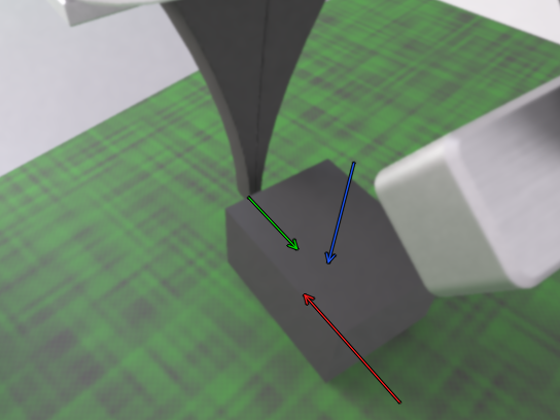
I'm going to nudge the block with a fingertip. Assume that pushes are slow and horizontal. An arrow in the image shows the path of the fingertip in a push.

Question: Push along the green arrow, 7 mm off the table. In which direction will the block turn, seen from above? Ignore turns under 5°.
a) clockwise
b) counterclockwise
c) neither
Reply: c
